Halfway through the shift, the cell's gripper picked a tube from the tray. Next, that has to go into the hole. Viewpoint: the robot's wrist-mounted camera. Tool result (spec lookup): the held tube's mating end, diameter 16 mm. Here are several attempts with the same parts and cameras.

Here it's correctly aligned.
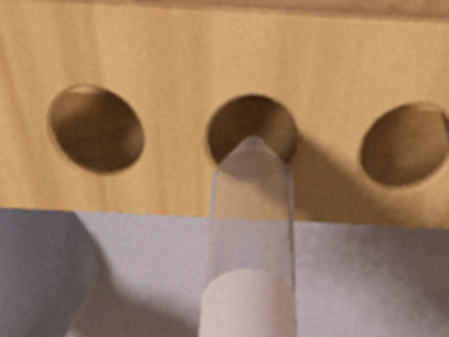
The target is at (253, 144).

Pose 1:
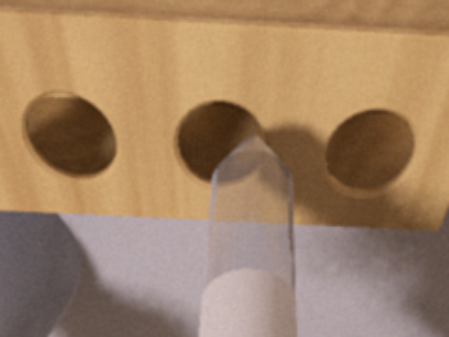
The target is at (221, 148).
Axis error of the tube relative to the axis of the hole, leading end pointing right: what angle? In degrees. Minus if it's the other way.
0.0
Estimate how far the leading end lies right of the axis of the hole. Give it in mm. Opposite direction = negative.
6.7
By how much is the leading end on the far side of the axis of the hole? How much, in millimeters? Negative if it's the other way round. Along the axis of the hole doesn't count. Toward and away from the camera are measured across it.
-3.4
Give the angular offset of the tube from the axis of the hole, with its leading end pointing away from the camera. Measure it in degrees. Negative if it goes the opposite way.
0.0
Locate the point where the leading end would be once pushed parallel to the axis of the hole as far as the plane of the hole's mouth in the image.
(253, 135)

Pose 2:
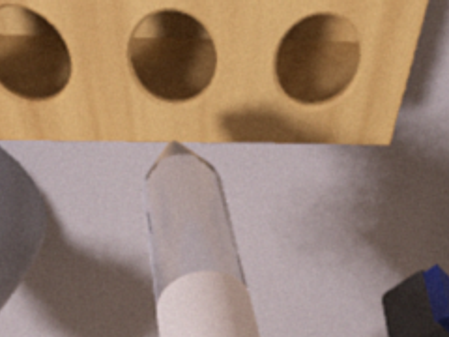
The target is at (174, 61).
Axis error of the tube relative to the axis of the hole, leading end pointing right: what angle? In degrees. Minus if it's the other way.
-7.3
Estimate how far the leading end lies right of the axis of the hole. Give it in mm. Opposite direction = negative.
0.7
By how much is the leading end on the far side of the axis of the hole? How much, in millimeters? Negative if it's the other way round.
5.0
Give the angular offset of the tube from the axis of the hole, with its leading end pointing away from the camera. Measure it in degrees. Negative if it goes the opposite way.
1.2
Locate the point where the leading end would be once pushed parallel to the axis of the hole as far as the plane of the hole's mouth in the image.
(176, 86)

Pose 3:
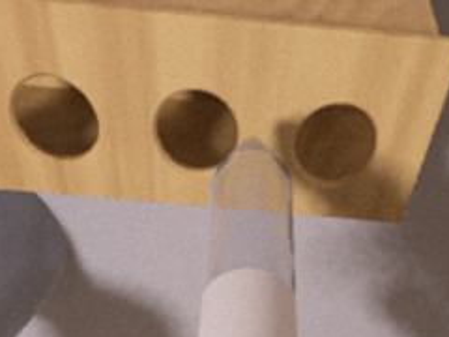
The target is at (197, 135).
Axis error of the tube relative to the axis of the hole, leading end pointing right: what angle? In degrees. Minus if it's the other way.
-0.7
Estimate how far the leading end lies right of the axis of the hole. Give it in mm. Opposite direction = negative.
12.3
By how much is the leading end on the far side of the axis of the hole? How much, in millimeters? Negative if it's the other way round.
-7.7
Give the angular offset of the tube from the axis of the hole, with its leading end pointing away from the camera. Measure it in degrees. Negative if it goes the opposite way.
-1.4
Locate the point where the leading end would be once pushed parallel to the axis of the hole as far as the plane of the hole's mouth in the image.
(254, 108)

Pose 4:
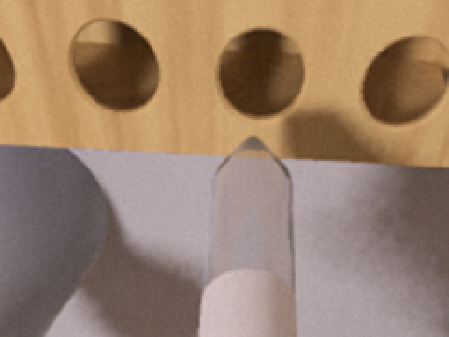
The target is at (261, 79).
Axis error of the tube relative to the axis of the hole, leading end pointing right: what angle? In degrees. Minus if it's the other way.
0.0
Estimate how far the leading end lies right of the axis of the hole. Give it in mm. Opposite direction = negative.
-1.6
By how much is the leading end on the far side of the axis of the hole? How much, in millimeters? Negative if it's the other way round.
2.6
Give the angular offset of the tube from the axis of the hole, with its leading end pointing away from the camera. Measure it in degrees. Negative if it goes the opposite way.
0.0
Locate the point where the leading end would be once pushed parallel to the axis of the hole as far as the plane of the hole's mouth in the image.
(254, 91)

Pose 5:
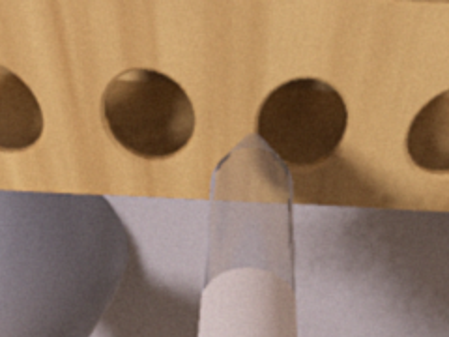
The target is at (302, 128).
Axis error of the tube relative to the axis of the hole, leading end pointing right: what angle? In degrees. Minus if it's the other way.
-0.1
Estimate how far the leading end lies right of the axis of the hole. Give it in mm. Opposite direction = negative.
-10.5
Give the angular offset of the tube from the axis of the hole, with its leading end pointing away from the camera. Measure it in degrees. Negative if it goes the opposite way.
-0.5
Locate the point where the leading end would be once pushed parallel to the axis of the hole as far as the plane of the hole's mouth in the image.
(252, 127)

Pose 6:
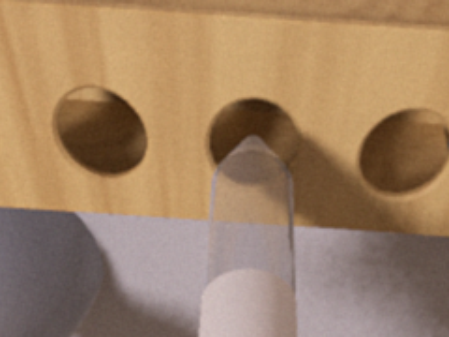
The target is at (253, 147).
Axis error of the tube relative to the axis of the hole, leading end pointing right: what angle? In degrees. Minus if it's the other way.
-1.6
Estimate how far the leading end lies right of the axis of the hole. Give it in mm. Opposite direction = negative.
-0.2
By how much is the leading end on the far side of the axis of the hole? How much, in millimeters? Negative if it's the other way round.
-1.5
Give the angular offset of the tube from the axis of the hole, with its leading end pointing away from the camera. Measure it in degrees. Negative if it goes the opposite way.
-2.0
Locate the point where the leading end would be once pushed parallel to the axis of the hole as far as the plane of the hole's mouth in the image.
(253, 140)

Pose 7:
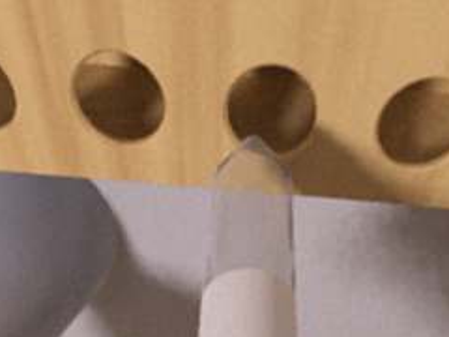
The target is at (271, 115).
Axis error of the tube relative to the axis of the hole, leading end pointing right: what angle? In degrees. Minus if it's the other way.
-3.1
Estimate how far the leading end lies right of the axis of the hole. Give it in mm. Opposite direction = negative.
-3.2
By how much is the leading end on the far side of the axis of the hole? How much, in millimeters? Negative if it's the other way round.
2.2
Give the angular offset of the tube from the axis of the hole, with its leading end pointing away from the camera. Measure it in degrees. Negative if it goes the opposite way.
0.4
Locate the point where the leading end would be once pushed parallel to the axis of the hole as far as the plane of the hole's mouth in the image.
(255, 124)
